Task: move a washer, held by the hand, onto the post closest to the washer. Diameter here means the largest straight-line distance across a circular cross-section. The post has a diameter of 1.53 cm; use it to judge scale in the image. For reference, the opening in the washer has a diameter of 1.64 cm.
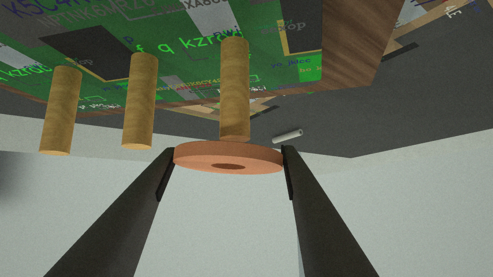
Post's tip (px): (234, 139)
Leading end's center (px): (229, 154)
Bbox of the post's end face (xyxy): [219, 135, 250, 142]
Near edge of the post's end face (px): (234, 135)
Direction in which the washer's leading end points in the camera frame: [0.06, -0.96, 0.26]
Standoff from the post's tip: 8 mm
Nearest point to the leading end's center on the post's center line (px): (234, 155)
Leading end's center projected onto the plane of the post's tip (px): (229, 137)
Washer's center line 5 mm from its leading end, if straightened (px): (229, 164)
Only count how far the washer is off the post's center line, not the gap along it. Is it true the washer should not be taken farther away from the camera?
No
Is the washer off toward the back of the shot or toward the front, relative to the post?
Toward the front
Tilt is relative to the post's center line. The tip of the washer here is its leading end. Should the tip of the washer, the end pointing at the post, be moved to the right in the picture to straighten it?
No
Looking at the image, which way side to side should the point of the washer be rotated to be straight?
Left
